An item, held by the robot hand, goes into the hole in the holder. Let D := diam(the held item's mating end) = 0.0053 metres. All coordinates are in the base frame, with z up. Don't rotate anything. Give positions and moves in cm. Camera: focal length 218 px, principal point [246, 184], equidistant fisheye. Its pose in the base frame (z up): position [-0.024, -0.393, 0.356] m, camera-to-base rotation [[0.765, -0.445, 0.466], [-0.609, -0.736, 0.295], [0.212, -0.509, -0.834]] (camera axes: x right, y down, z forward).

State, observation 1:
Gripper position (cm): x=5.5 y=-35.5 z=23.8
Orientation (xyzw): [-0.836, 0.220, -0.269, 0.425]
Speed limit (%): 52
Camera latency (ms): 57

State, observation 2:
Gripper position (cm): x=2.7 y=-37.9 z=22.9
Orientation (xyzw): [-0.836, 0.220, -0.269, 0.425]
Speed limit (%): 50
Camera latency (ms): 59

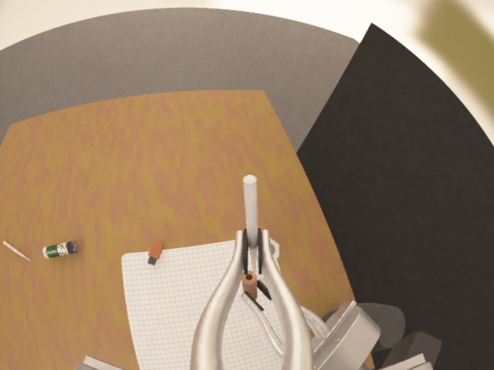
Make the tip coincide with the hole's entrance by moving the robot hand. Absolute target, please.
x=2.7 y=-37.8 z=21.4
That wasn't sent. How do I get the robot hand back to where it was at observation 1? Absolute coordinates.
x=5.5 y=-35.5 z=23.8
